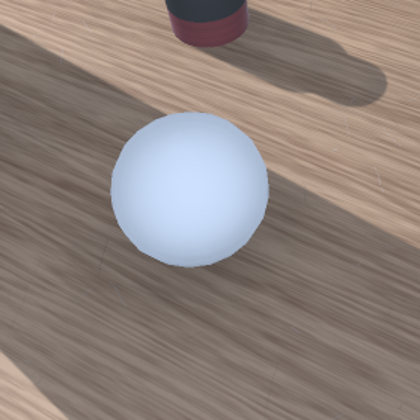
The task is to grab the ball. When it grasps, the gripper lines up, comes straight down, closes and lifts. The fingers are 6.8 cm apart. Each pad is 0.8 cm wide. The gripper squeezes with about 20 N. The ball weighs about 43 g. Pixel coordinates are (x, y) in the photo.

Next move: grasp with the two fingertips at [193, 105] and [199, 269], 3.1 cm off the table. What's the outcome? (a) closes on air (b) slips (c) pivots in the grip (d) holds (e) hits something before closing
d
